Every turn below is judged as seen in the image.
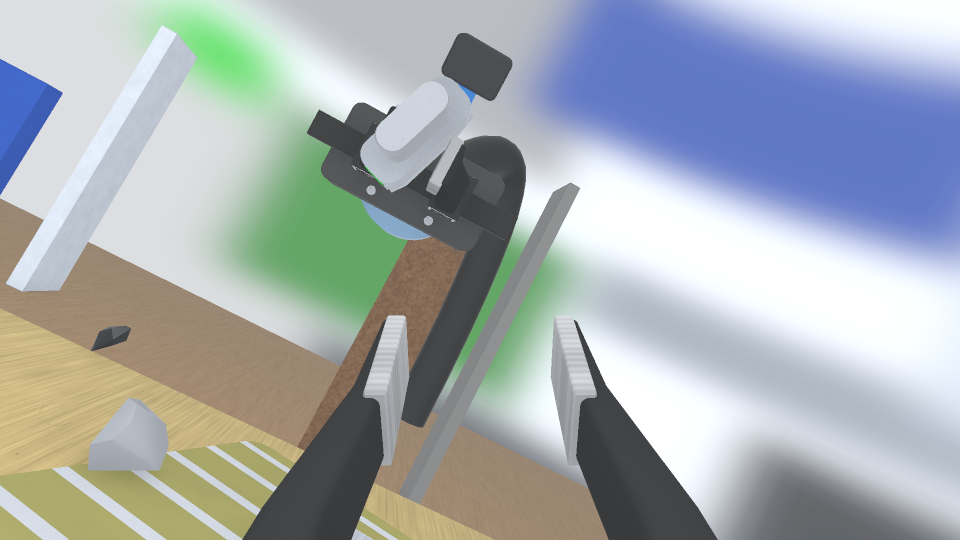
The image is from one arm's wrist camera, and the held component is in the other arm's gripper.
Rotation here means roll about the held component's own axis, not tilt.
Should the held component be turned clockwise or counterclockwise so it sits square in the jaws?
Counterclockwise
